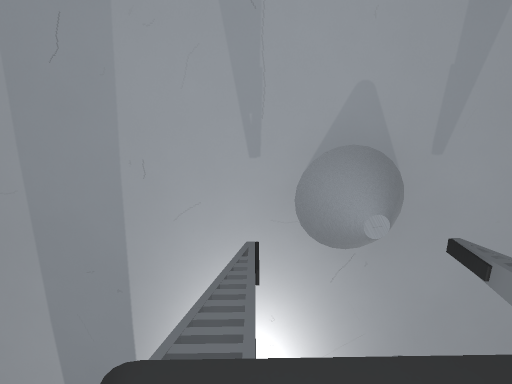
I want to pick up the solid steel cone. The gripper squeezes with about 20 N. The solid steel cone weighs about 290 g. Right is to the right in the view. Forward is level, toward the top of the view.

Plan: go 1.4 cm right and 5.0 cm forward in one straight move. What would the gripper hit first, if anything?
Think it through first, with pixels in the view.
Path of the gripper's tip: (352, 246) to (399, 130)
Height above the table: 2.7 cm to 2.7 cm
Nothing is in the way.
Answer: Nothing
